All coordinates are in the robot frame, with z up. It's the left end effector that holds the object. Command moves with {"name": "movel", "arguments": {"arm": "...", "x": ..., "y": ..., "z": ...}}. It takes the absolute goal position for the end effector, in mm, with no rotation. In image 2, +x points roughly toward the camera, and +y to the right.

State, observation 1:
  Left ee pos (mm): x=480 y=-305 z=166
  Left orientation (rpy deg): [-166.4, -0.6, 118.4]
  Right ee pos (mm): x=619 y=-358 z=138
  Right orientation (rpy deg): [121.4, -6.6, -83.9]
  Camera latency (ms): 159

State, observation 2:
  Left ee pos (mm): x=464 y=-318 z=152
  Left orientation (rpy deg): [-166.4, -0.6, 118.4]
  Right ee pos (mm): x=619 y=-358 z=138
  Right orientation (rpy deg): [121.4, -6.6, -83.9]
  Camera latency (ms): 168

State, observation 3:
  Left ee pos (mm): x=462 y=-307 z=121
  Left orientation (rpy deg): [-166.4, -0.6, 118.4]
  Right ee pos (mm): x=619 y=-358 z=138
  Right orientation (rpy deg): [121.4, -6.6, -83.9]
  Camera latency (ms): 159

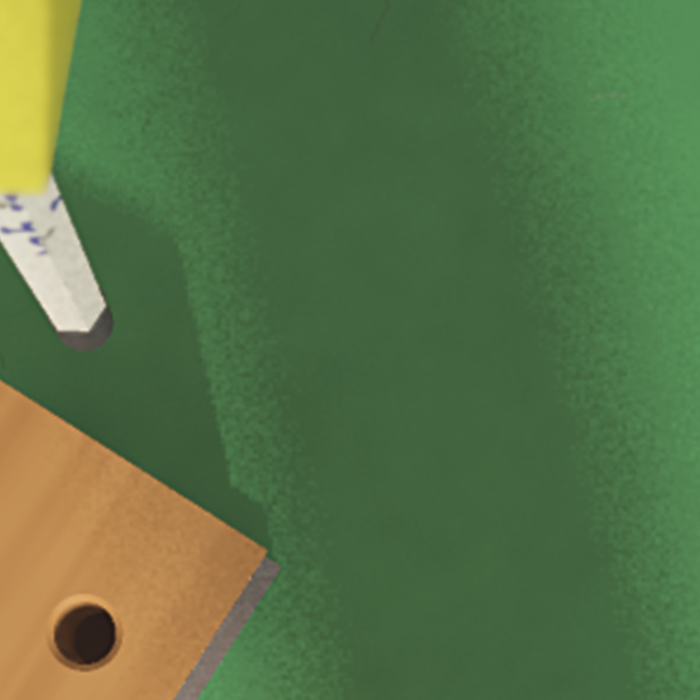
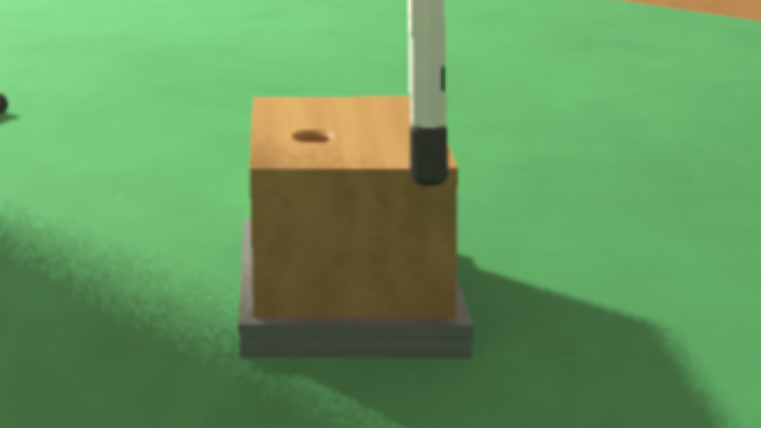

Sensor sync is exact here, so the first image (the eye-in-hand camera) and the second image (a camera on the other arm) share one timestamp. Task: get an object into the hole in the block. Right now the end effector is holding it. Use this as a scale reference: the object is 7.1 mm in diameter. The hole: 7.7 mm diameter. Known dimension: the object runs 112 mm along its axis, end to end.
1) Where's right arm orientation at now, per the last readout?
[121.4, -6.6, -83.9]

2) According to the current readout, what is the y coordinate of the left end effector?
-307 mm

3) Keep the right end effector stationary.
{"name": "movel", "arguments": {"arm": "right", "x": 619, "y": -358, "z": 138}}

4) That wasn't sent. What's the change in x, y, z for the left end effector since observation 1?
x=-18 y=-2 z=-45
